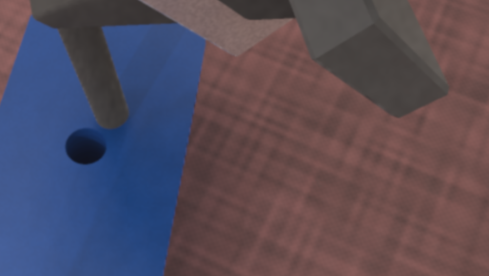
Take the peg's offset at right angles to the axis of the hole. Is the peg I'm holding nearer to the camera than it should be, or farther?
It's farther than it should be.

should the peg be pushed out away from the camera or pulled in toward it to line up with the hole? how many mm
pulled in toward the camera, 7.1 mm

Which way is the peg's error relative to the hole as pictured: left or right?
Right

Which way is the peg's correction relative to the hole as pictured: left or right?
Left

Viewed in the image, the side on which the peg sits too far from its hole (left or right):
Right

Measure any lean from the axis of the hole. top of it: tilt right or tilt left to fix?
right

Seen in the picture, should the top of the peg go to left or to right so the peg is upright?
right

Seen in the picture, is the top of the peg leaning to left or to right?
left

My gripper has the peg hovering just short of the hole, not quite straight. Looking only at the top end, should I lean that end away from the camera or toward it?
Toward the camera.
